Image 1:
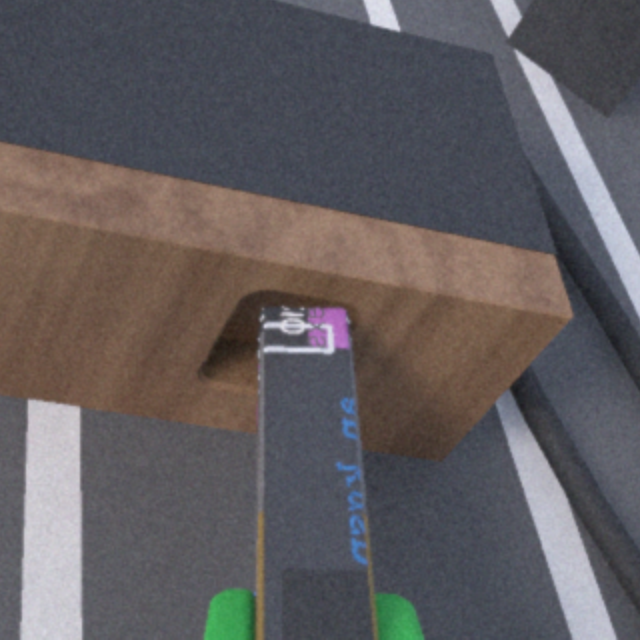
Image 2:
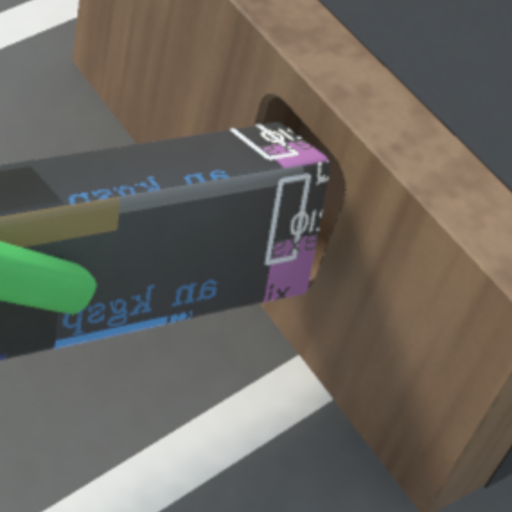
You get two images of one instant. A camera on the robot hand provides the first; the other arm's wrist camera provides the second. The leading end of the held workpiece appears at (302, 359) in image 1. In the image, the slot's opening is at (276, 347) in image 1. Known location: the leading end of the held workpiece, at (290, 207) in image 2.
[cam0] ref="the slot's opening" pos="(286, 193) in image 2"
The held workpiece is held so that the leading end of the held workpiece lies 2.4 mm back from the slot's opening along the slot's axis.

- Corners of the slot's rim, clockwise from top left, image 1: (250, 289), (363, 309), (300, 399), (195, 382)
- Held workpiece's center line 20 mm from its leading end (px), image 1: (306, 470)
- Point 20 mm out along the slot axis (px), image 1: (284, 470)
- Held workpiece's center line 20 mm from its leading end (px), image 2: (175, 229)
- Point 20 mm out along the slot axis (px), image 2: (177, 237)
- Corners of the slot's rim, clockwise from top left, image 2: (268, 88), (347, 176), (304, 293), (235, 207)
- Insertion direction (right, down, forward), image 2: [0.89, -0.30, 0.36]
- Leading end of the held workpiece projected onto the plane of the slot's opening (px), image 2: (303, 202)
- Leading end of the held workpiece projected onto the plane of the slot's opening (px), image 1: (301, 345)
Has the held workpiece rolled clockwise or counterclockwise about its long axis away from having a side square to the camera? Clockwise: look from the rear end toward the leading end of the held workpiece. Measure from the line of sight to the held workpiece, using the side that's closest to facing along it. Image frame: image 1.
Clockwise
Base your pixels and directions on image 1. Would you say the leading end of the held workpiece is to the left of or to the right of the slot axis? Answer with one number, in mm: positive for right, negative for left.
4.0
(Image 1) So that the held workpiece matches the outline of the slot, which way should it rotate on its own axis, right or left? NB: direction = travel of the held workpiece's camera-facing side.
Right
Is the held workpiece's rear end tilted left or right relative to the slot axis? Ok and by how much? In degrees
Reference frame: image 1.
2° left
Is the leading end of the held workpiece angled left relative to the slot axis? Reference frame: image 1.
No
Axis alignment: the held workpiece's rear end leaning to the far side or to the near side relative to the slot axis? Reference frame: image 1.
Near side
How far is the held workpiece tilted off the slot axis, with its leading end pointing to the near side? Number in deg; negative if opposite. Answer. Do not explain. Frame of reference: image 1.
-10
